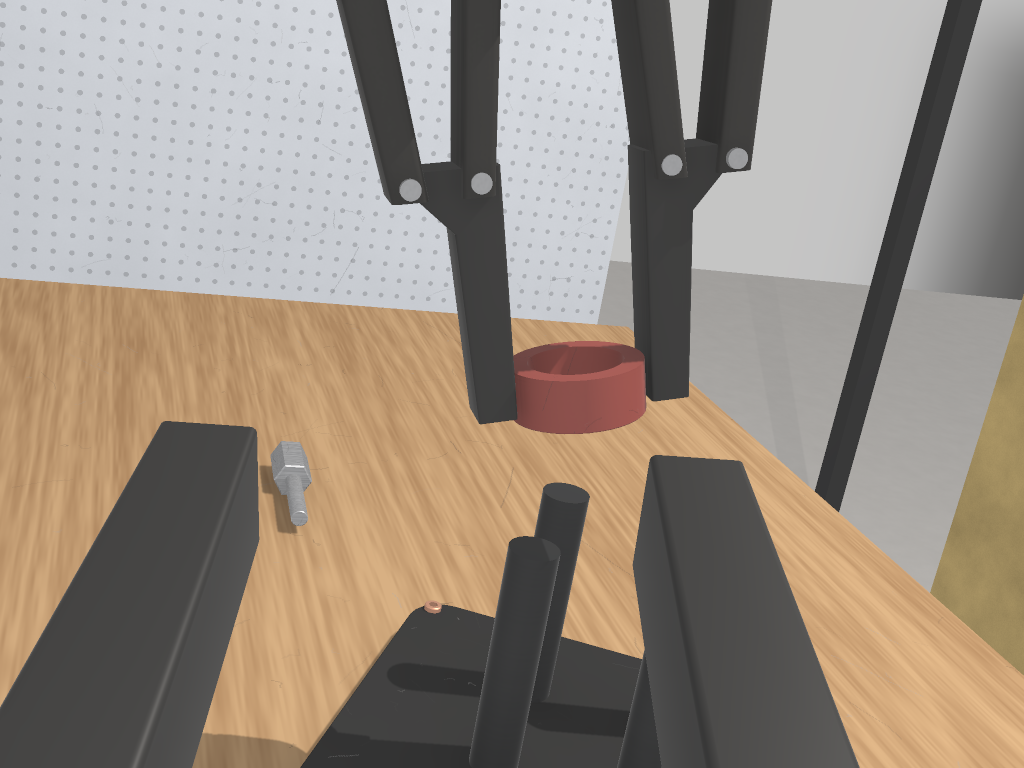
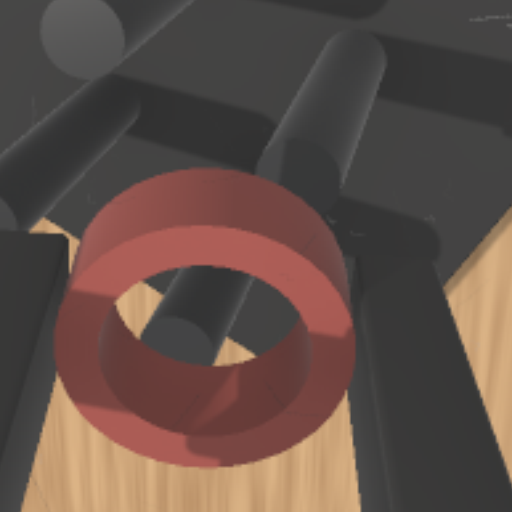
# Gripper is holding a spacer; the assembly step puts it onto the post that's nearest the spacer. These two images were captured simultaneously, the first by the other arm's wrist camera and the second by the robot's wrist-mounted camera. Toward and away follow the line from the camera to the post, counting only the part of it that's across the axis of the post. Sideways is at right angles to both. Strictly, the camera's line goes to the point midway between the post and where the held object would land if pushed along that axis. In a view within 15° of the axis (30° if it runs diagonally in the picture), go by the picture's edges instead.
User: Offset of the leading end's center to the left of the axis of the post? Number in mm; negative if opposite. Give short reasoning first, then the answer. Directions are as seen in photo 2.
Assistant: Leading end at (209, 288), post at (298, 179)
Gap along the axis ≈ 37.0 mm
Pushed straight on, it lands at (273, 169)
Its miss has a component of 26.4 px left
Scale that way ≈ 6.78 px/mm
Offset = 26.4 / 6.78 = 3.9 mm
Answer: 3.9
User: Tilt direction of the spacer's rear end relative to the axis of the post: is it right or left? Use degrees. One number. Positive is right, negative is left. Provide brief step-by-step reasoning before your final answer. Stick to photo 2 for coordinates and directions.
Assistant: Leading end at (209, 288)
10 mm back along its center line: (206, 340)
If it were straight, that would be at (186, 332)
The difference has a component of 21.4 px right
At about 9.3 px/mm, that's 21.4 / 9.3 = 2.3 mm
Its rear end leans asin(2.3 / 10) = 13° that way, so its leading end points left
Answer: 13
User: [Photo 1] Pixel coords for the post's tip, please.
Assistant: (534, 548)
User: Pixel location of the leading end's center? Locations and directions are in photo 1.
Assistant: (578, 411)
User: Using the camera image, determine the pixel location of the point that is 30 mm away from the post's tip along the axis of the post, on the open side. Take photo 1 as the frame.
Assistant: (556, 435)
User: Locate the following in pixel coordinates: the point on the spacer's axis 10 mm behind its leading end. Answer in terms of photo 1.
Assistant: (576, 370)
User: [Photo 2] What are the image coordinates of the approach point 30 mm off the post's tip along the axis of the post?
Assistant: (254, 273)
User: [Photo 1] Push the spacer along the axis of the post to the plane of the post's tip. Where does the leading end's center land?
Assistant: (550, 551)
